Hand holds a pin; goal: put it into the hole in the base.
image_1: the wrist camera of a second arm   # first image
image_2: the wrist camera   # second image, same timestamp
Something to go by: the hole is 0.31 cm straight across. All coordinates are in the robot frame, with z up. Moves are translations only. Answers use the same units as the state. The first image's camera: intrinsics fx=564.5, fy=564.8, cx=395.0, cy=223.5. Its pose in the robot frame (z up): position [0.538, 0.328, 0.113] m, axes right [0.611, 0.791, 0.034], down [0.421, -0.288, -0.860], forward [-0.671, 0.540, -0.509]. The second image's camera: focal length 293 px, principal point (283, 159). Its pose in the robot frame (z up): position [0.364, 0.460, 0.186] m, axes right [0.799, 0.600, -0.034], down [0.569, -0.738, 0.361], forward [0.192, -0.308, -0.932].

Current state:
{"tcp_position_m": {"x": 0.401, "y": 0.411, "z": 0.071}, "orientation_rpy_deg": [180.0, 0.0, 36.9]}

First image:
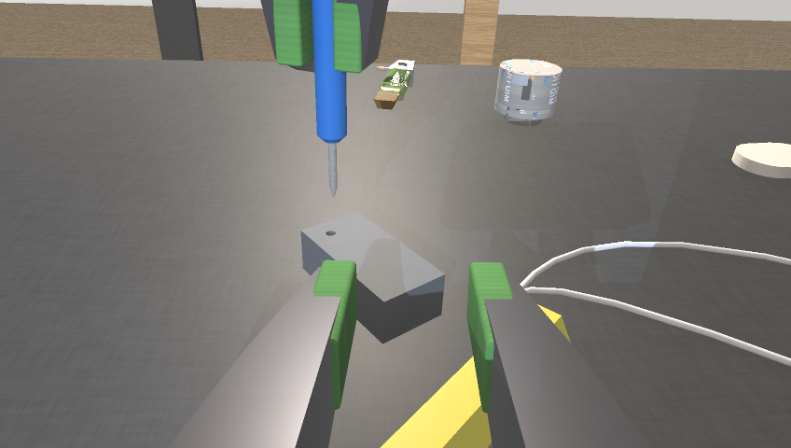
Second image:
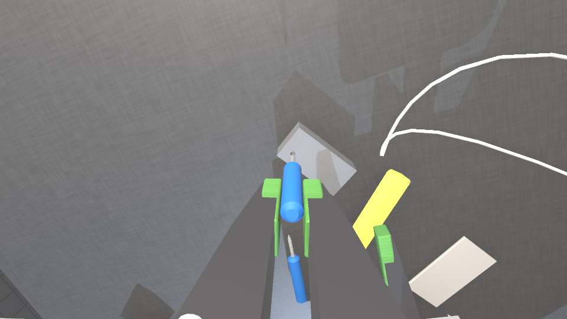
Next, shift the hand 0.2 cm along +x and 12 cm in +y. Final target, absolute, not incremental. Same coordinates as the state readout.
{"x": 0.403, "y": 0.531, "z": 0.071}

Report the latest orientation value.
[180.0, 0.0, 36.9]

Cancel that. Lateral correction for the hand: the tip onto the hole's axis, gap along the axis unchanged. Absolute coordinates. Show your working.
Now at {"x": 0.401, "y": 0.411, "z": 0.071}
Move by {"x": 0.002, "y": -0.003, "z": 0.000}
x: 0.401 + 0.002 = 0.403
y: 0.411 - 0.003 = 0.408
z: 0.071 + 0.000 = 0.071
Answer: {"x": 0.403, "y": 0.408, "z": 0.071}
